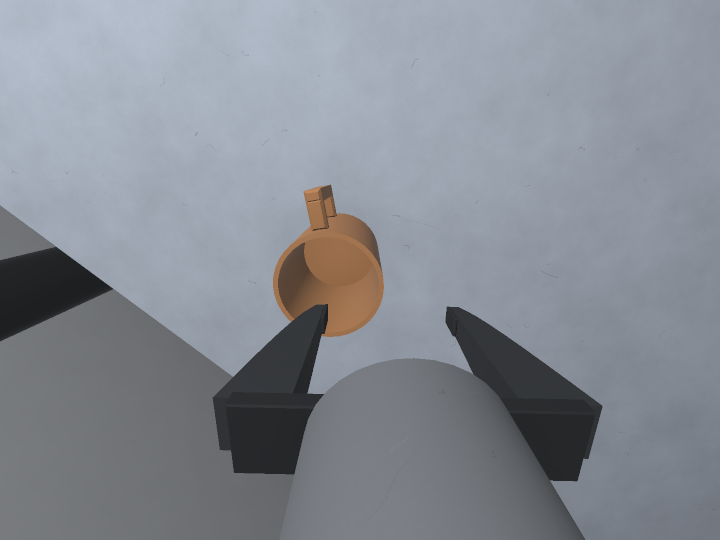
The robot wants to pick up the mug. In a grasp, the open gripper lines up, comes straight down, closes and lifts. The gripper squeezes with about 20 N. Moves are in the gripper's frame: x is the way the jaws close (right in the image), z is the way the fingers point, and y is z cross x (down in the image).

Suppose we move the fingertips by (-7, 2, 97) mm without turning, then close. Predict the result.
It's held firmly, and lifts cleanly.

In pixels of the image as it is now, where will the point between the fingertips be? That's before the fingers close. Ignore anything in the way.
(370, 265)

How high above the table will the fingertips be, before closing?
60 mm

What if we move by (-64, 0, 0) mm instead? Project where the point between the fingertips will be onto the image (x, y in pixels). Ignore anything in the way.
(267, 310)

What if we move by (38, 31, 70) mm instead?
(429, 312)

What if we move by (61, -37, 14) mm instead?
(500, 241)

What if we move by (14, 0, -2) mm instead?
(412, 315)

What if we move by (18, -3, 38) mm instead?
(411, 284)

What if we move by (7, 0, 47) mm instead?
(393, 284)

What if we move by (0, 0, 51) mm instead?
(382, 282)

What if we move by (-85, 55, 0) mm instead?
(239, 396)
